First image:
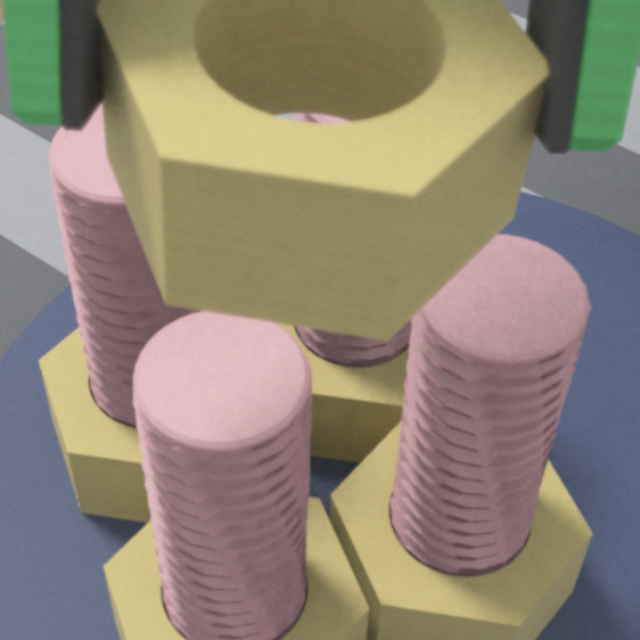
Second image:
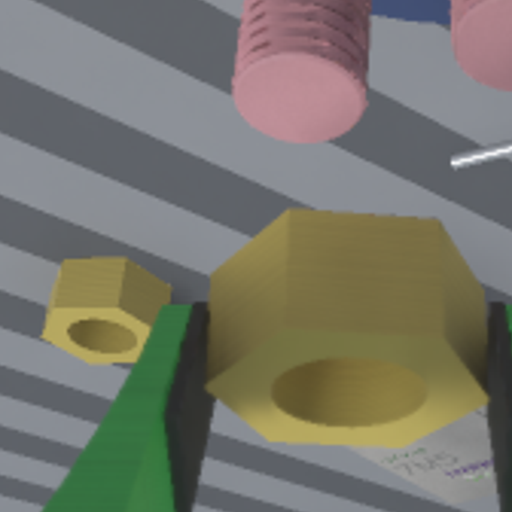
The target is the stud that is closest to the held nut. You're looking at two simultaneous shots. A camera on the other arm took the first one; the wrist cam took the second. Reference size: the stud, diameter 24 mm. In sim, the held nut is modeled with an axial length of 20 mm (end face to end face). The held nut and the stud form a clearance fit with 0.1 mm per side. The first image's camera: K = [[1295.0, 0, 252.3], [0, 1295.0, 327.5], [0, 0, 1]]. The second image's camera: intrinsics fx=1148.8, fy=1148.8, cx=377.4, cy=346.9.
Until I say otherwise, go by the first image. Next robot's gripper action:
Tilt the held nut's back end 3° left, pivoting on its leading end. Move the held nut 10.5 mm left and 2.7 mm away from the camera. Then push it straight on.
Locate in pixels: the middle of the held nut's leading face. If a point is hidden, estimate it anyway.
[306, 188]
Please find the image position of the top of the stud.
[221, 372]
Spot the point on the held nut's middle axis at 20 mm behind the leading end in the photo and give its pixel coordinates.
[319, 40]
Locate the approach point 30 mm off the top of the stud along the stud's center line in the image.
[211, 208]
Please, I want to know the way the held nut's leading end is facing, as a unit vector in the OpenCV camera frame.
[-0.03, 0.63, 0.78]
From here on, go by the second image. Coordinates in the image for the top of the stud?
[298, 102]
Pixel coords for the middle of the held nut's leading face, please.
[349, 280]
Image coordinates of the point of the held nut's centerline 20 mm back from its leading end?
[349, 392]
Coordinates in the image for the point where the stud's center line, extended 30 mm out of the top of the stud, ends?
[285, 244]
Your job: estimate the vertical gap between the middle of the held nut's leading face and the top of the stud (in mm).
35.4 mm
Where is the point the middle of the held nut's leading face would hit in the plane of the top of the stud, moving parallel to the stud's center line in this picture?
[359, 112]
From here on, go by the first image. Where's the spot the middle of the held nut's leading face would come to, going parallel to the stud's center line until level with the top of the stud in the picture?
[303, 387]
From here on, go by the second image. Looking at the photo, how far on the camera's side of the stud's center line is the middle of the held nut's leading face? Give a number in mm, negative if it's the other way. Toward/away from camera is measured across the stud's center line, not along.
-1.1
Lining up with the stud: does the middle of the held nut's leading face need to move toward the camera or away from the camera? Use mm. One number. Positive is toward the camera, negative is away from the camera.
1.1
